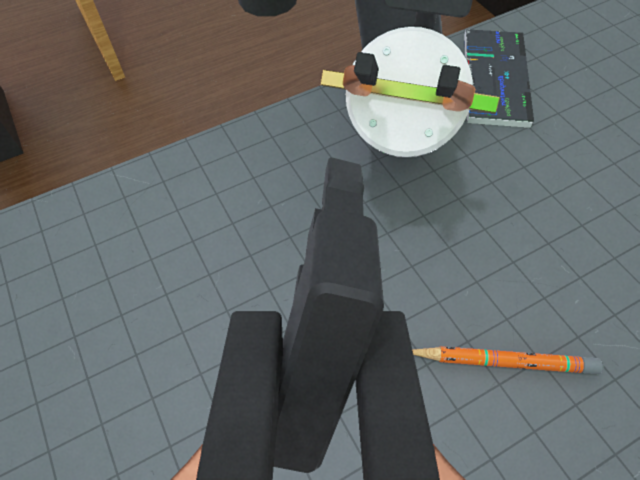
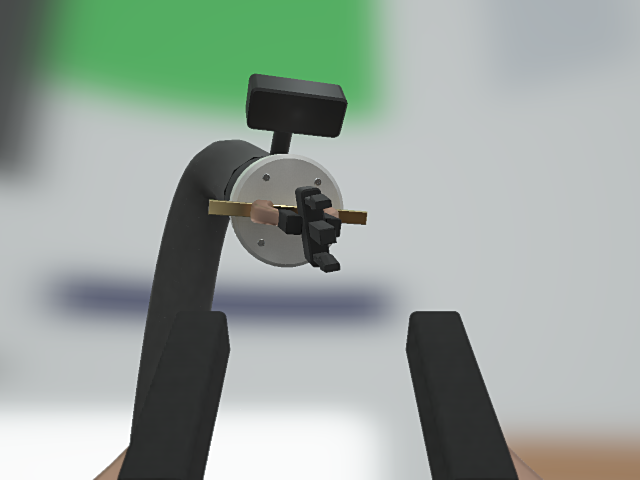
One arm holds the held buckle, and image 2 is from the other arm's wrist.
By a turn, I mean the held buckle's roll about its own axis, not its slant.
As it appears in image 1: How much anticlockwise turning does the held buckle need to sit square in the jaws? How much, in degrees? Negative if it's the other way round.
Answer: 14

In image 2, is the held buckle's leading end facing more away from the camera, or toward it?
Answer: Toward

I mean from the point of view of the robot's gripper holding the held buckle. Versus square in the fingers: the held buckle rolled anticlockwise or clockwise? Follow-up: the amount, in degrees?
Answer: 14 degrees clockwise
